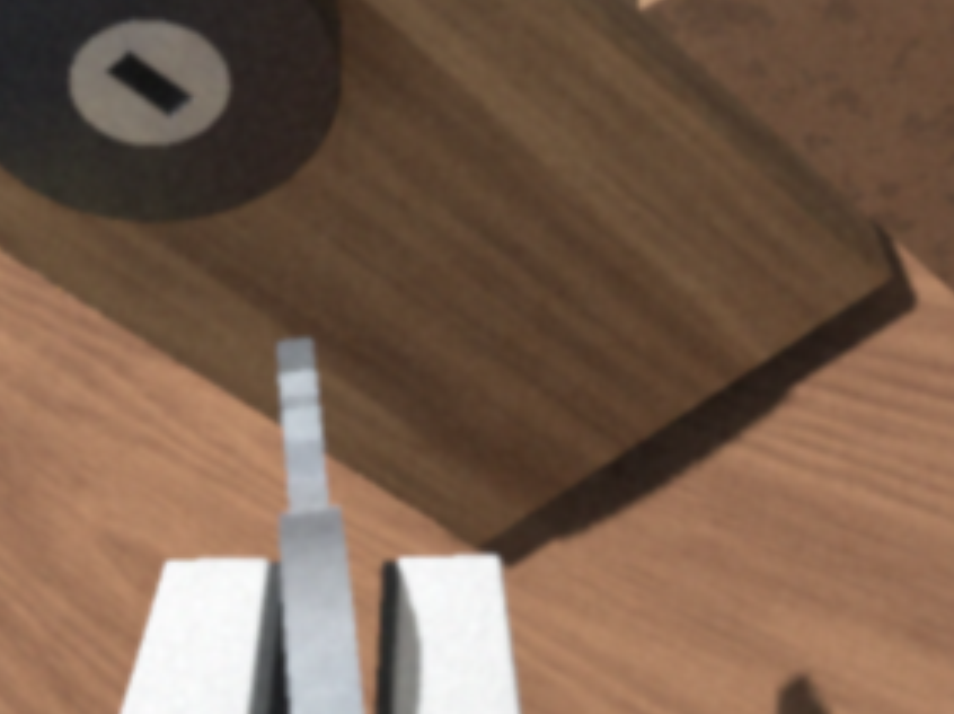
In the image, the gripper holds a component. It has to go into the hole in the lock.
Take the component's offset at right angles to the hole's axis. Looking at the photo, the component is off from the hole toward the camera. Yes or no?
No

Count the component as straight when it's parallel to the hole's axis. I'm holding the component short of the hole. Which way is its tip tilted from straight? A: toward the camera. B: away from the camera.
B

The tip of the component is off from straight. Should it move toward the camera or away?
toward

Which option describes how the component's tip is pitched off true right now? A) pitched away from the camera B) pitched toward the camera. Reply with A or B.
A

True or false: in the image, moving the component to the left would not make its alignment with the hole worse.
True

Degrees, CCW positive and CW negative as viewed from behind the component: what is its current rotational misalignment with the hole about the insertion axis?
-42°

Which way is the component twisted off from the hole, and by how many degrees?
Clockwise, 42°

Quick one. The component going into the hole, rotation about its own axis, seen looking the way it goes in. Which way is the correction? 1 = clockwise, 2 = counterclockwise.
2

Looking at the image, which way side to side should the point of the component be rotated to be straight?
Right
